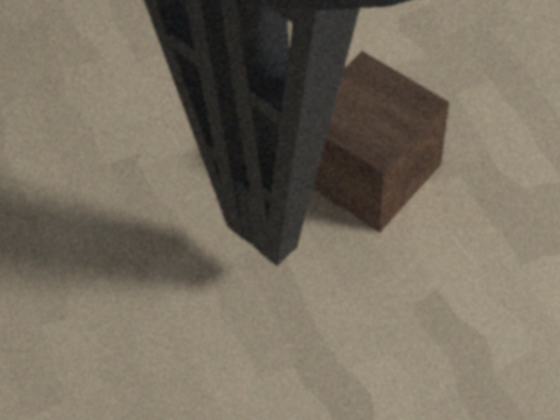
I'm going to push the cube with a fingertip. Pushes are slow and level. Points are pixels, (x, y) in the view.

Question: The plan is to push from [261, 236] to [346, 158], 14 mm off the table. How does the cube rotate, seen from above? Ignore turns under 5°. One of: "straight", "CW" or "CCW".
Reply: straight
